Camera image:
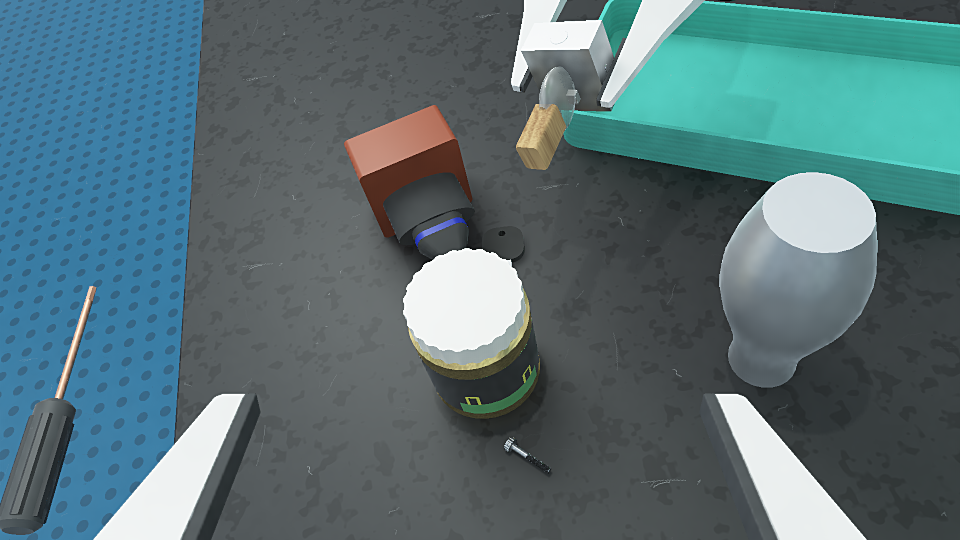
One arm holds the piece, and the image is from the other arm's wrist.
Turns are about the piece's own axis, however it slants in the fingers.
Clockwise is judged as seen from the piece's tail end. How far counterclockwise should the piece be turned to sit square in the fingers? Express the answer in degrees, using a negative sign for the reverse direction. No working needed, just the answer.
12
